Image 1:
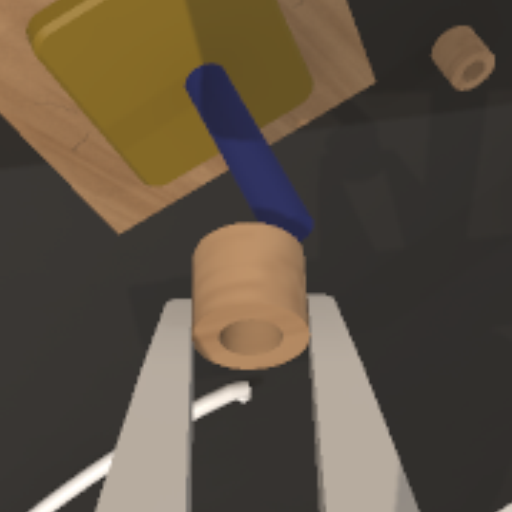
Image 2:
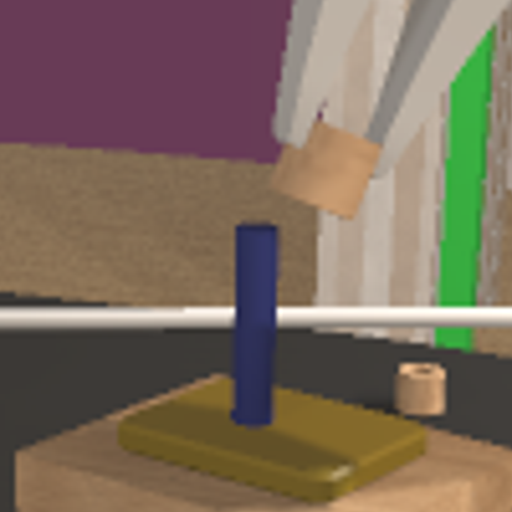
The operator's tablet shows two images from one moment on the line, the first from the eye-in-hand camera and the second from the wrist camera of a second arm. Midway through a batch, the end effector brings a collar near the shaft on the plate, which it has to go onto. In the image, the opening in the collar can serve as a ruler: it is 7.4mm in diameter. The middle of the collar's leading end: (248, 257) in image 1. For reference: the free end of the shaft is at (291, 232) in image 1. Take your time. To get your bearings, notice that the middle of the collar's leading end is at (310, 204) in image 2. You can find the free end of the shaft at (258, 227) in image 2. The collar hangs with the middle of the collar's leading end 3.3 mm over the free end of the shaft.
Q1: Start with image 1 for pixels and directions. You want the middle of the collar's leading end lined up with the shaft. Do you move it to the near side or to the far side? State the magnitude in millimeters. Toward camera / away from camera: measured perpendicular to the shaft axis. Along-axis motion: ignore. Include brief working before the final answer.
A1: Image 1: leading end at (248, 257), shaft at (291, 232)
Image 2: leading end at (310, 204), shaft at (258, 227)
Let g be the gap along the axis, d the offset away from image 1's camera, and s the offset to the right in image 1
s ≈ -6.2 mm
In image 1 it looks 0.1 mm out along the axis: 0.84 g + 0.54 d + 0.02 s = 0.1
In image 2 it looks 7.6 mm across the axis (right is positive): -0.79 d - 0.62 s = 7.6
Solving: g = 3.3 mm, d = -4.8 mm
Answer: far side, 4.8 mm

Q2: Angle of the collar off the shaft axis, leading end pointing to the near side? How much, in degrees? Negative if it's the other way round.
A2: -10

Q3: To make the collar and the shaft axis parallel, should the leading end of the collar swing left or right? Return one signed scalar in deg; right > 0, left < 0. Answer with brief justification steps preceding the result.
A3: Leading end at (248, 257)
10 mm back along its center line: (250, 323)
If it were straight, that would be at (282, 320)
The difference has a component of 28.7 px left
At about 8.56 px/mm, that's 28.7 / 8.56 = 3.4 mm
Its rear end leans asin(3.4 / 10) = 20° that way, so its leading end points right
Answer: -20

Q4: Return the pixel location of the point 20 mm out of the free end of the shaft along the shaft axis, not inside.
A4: (362, 356)

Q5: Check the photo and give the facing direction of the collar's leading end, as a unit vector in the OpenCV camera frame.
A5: [-0.02, -0.79, 0.62]

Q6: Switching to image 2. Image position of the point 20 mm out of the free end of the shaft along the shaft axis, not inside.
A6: (261, 94)

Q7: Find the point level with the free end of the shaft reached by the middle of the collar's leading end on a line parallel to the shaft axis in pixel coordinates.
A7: (309, 226)

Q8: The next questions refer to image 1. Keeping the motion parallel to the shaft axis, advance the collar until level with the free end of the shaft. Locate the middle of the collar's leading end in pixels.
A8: (238, 237)
